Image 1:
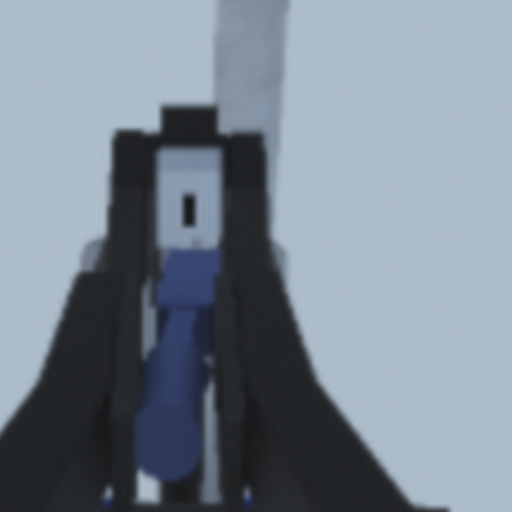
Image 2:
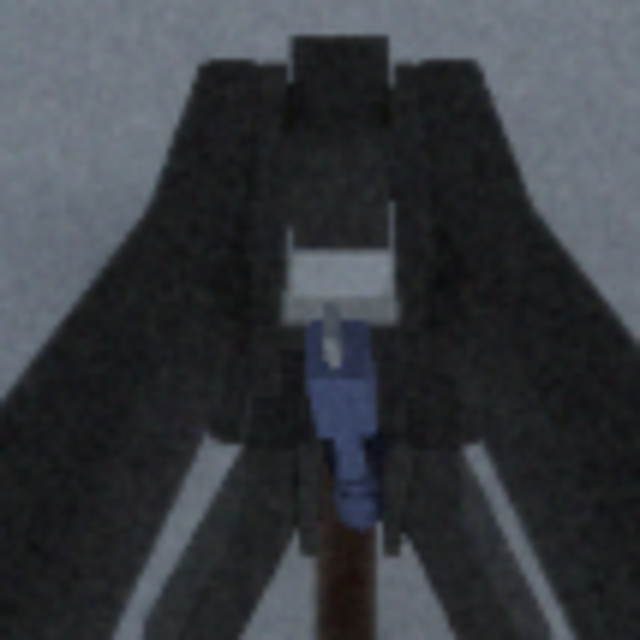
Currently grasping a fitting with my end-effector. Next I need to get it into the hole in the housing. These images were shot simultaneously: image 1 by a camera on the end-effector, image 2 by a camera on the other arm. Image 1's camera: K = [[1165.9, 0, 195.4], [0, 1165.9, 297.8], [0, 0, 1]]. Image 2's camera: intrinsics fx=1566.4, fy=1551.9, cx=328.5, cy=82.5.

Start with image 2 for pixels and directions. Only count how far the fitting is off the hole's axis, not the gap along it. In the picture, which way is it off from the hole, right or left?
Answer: left
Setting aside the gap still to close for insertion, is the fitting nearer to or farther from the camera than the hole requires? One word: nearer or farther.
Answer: farther
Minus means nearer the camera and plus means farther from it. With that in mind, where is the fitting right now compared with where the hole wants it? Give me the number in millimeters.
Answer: +1 mm
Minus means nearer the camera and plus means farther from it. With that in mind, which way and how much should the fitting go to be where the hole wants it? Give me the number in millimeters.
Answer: -1 mm
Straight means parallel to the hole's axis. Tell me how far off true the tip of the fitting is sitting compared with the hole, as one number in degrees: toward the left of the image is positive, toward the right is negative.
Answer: 5°
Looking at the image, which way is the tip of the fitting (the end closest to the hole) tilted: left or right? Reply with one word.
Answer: left
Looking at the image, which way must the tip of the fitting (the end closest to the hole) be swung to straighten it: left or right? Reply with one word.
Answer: right
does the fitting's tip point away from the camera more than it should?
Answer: no
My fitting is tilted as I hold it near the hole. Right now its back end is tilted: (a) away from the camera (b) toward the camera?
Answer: a
